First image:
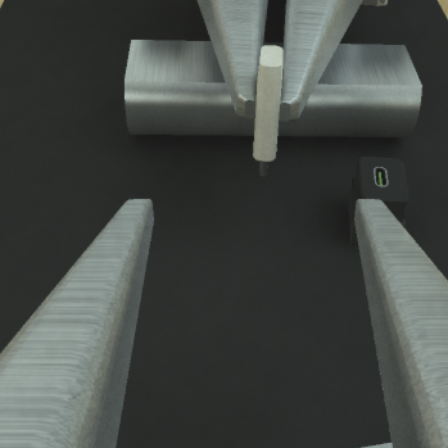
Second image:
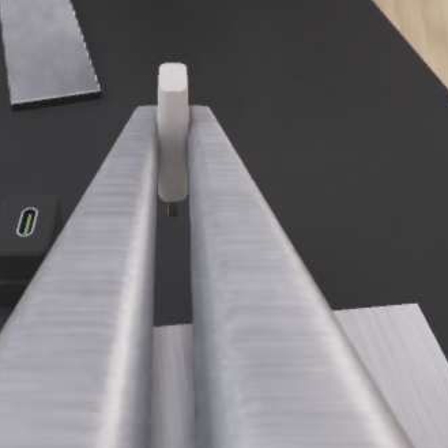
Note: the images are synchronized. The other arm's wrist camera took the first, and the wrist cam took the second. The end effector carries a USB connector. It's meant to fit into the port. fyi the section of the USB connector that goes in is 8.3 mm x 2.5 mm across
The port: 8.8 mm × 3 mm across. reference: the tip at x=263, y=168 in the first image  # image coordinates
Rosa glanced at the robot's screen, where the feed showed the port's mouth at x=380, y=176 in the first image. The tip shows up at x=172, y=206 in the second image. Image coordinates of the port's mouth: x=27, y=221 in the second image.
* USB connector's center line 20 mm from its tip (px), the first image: x=267, y=111
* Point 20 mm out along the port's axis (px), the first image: x=392, y=121
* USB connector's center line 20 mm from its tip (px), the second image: x=172, y=141
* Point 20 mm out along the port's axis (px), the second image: x=15, y=158
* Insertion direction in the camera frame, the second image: [0.00, 0.81, 0.59]
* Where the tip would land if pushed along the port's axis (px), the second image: x=172, y=212
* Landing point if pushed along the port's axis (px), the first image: x=263, y=174
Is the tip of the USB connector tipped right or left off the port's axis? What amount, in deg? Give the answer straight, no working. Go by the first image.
0°
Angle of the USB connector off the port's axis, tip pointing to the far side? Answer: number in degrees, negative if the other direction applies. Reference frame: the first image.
0
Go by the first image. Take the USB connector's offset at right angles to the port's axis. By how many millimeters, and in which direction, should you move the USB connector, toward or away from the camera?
6.4 mm away from the camera
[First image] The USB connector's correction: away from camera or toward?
Away from the camera.
